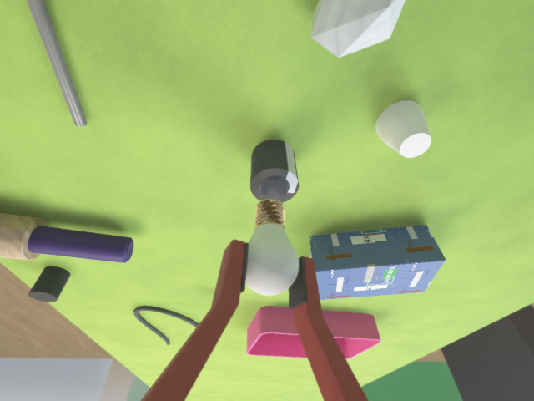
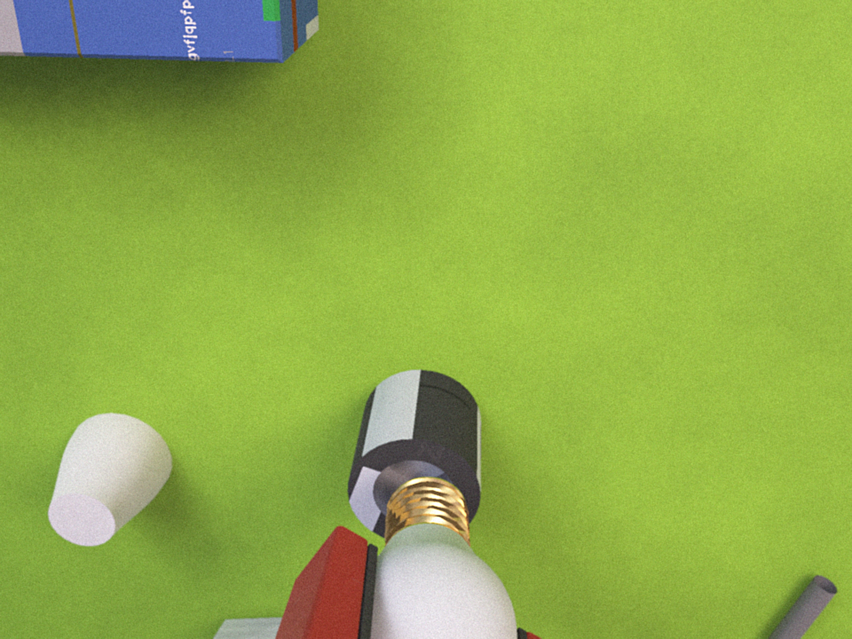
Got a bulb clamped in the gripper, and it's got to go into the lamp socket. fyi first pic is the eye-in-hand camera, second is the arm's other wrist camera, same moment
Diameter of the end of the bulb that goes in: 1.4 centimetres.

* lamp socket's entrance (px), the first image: [274, 187]
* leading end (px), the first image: [270, 206]
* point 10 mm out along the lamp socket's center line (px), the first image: [275, 201]
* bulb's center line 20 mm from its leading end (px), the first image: [269, 243]
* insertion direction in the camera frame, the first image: [-0.02, -0.72, 0.69]
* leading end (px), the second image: [427, 509]
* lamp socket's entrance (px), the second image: [413, 494]
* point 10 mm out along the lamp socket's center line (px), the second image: [409, 531]
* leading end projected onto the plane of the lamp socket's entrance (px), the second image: [430, 476]
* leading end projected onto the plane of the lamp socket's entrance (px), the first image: [269, 193]

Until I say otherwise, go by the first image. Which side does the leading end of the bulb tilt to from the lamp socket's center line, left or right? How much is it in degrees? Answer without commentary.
3 deg right

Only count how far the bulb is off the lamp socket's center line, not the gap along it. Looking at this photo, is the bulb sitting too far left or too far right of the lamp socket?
It's sitting too far left.

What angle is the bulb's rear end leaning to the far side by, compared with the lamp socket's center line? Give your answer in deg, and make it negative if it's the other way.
6

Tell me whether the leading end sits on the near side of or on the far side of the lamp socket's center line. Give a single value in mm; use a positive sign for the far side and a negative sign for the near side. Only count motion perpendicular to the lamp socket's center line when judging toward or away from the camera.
4.4

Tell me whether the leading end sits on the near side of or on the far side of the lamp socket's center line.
far side
